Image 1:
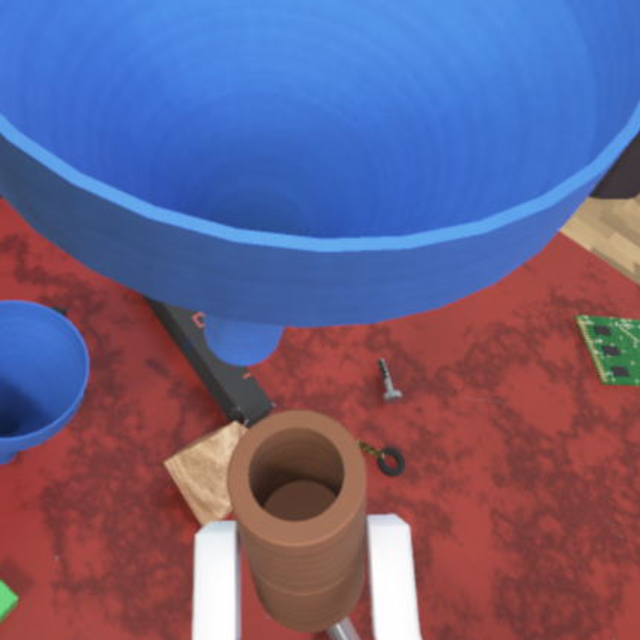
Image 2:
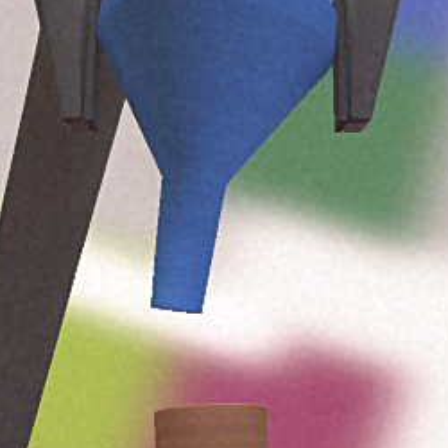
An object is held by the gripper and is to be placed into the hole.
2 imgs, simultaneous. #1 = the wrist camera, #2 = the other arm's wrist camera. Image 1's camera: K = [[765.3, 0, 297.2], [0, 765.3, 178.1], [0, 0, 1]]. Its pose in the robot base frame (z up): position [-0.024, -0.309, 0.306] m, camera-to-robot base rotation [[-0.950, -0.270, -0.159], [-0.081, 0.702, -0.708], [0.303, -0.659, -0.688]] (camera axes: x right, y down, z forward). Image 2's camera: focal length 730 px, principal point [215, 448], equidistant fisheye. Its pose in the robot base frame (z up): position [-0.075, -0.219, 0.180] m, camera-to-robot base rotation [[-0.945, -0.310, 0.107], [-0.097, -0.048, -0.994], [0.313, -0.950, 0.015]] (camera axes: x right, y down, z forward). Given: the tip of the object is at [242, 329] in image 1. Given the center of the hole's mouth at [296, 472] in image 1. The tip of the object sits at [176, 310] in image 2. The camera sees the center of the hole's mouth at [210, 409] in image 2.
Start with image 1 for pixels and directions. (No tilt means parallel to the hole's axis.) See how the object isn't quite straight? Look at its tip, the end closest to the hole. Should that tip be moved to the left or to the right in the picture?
Right
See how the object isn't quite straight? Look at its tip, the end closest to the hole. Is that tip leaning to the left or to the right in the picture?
Left
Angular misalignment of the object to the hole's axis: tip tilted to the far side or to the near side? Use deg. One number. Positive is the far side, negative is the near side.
12
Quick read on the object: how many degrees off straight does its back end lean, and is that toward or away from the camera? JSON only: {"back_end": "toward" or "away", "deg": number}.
{"back_end": "toward", "deg": 12}
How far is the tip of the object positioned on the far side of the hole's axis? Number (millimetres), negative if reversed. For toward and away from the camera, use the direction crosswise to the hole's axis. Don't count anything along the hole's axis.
12.8
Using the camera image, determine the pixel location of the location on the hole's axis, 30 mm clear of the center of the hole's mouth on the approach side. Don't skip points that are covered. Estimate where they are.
[283, 374]
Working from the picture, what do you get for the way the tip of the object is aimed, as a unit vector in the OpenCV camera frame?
[-0.12, 0.57, 0.81]
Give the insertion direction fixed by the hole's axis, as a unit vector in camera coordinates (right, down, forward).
[0.06, 0.71, 0.70]
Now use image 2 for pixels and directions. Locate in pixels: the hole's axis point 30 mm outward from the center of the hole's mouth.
[204, 266]
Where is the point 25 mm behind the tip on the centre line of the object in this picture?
[191, 201]
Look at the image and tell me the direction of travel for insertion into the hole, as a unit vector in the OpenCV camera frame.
[0.04, 1.00, -0.05]
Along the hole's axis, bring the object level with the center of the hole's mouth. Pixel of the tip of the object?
[180, 416]
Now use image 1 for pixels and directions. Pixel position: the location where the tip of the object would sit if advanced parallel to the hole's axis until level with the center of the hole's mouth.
[256, 407]
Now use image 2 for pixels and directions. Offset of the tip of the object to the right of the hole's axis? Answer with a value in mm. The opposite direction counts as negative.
-6.4
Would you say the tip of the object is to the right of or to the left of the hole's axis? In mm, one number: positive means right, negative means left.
-6.4
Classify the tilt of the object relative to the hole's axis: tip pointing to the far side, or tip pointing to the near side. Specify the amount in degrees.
far side, 11 degrees
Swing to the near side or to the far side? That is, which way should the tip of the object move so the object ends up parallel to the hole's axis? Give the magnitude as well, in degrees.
near side, 11 degrees
